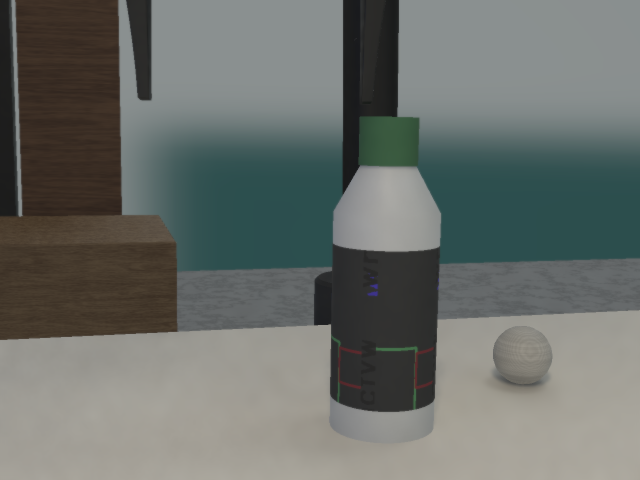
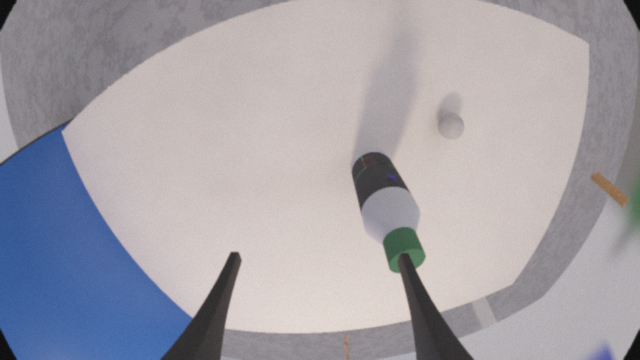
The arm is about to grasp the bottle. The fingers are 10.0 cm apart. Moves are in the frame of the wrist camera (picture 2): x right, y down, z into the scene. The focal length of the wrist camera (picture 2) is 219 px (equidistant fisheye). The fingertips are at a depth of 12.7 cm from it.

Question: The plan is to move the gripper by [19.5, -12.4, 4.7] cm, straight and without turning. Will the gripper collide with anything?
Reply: No.

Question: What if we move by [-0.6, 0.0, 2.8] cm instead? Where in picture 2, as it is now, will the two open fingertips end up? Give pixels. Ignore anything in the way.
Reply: [245, 243] and [378, 245]

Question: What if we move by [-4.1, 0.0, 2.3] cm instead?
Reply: [203, 241] and [333, 249]

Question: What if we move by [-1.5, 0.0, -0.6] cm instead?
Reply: [215, 256] and [378, 262]

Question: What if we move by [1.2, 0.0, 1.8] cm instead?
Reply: [265, 249] and [405, 248]
